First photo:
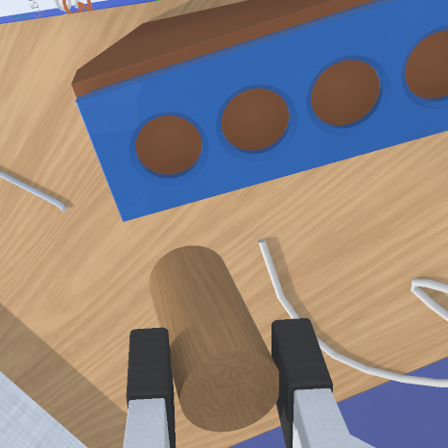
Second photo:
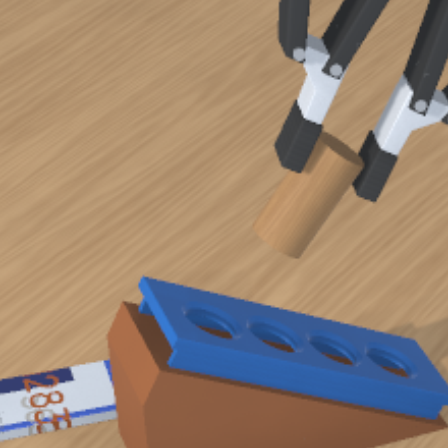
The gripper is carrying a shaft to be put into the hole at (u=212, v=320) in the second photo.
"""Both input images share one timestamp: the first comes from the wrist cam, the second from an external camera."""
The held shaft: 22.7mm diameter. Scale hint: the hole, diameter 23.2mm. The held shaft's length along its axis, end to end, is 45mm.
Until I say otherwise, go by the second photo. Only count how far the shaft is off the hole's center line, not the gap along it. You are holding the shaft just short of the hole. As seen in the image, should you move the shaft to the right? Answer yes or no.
No

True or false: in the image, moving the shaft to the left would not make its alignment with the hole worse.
True

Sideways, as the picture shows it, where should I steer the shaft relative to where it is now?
Further left

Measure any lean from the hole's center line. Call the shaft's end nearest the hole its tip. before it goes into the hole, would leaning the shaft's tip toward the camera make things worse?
yes

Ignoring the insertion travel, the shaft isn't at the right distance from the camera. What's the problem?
It's too close to the camera.

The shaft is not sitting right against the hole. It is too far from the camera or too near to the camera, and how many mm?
Too near to the camera, by 16.9 mm.

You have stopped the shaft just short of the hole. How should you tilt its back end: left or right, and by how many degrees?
Left, 8°
